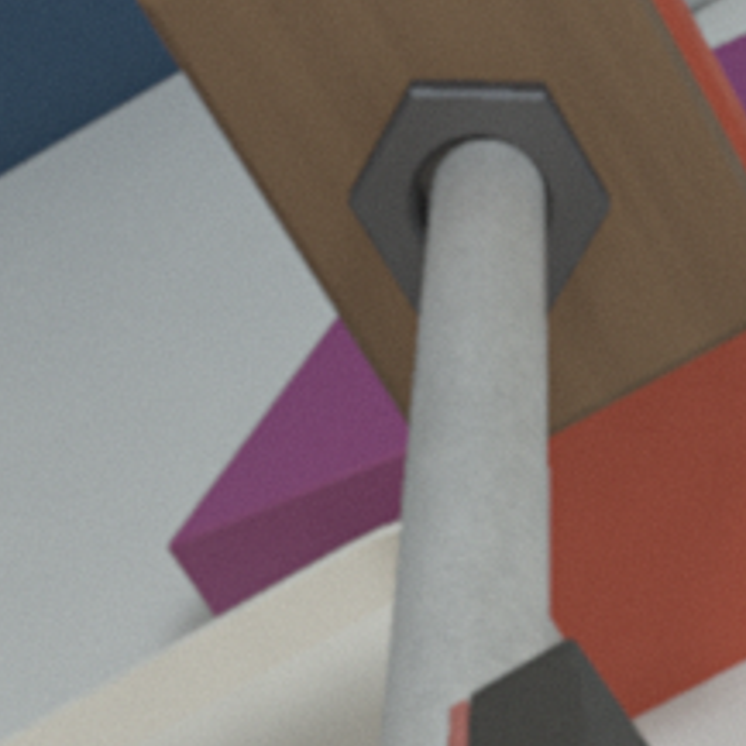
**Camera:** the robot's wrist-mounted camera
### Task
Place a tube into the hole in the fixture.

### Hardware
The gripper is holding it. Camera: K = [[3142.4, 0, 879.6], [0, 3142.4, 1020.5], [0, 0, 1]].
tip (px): (488,195)
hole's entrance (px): (479,206)
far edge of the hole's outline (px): (476,269)
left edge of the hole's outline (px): (415,201)
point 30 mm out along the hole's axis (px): (474,314)
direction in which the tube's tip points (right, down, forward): [-0.09, -0.51, 0.85]
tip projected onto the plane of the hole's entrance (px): (488,195)
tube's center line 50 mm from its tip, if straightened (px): (480,387)

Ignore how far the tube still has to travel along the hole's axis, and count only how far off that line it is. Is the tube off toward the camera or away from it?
toward
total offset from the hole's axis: 1.3 mm
